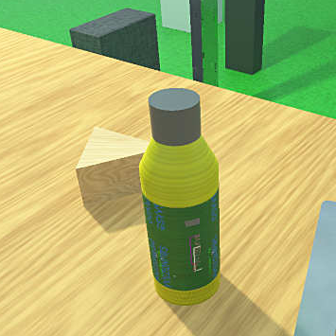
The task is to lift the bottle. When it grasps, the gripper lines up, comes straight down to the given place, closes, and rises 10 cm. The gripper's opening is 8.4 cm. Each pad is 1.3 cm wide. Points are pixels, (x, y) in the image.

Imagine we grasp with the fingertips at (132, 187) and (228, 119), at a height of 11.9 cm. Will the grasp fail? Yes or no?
Yes
